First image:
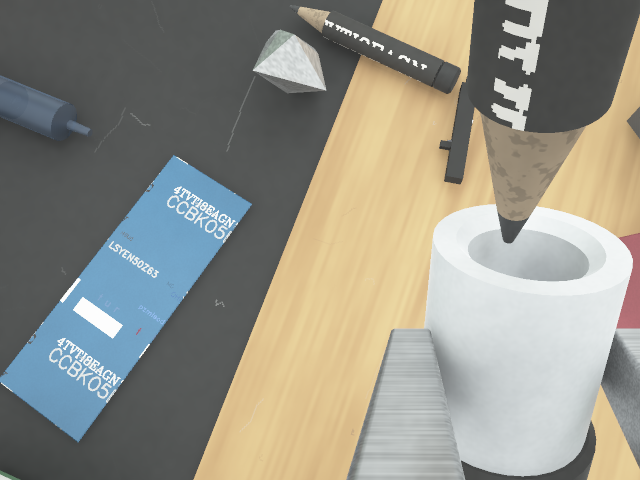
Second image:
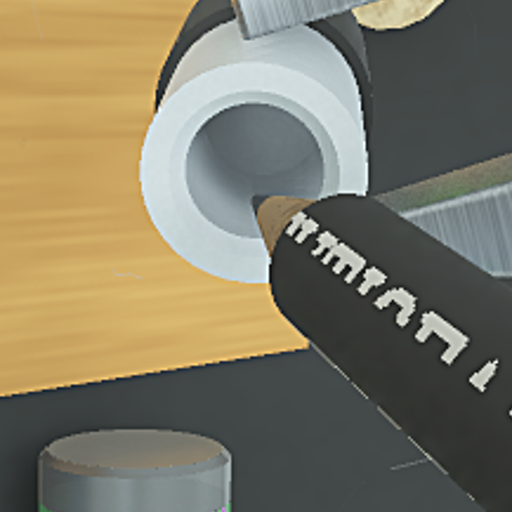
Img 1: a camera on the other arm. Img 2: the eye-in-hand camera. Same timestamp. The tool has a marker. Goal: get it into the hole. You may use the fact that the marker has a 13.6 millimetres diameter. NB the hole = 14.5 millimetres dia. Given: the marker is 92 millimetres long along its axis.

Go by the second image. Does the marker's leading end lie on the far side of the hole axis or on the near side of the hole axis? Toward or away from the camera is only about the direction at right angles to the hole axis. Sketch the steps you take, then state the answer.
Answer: The second image: leading end at (257, 200), hole at (253, 175)
The first image: leading end at (508, 239), hole at (529, 243)
Let g be the gap along the axis, d the offset away from the second image's camera, and s the offset to the right in the second image
s ≈ 0.7 mm
In the second image it looks 2.5 mm out along the axis: 0.27 g + 0.96 d - 0.01 s = 2.5
In the first image it looks 0.1 mm out along the axis: 0.89 g + 0.03 d - 0.45 s = 0.1
Solving: g = 0.4 mm, d = 2.5 mm
=> Far side
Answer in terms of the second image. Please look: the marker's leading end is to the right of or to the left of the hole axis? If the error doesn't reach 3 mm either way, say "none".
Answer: none
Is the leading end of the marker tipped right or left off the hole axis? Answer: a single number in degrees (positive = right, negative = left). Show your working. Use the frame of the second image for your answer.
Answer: Leading end at (257, 200)
50 mm back along its center line: (484, 381)
If it were straight, that would be at (229, 402)
The difference has a component of 251.9 px right
At about 13.83 px/mm, that's 251.9 / 13.83 = 18.2 mm
Its tail end leans asin(18.2 / 50) = 21° that way, so its leading end points left
=> -21
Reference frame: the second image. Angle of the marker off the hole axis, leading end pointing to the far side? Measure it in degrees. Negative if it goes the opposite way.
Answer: 4
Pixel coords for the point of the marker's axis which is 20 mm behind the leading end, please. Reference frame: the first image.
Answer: (534, 107)
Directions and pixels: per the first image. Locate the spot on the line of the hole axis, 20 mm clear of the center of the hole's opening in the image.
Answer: (558, 80)
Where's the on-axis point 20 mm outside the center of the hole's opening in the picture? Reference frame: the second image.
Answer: (244, 236)
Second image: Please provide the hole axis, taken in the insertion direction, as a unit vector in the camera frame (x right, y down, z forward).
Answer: [0.02, -0.36, 0.93]
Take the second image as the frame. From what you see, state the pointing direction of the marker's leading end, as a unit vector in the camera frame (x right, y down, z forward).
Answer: [-0.35, -0.34, 0.88]
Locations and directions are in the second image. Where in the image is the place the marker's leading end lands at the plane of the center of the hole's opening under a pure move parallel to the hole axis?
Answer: (257, 199)
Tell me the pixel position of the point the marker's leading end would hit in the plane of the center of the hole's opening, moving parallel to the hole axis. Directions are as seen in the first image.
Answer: (507, 242)
